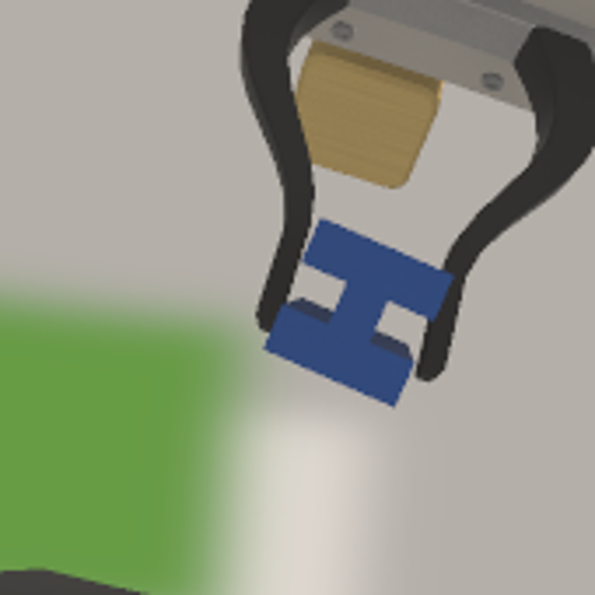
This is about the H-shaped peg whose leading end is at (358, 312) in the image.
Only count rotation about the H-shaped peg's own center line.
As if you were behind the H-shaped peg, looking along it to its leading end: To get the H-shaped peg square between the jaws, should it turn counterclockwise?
No
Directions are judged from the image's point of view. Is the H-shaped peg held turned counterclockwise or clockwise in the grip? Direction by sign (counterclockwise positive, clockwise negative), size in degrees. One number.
-6
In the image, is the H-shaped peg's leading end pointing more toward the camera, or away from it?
Toward
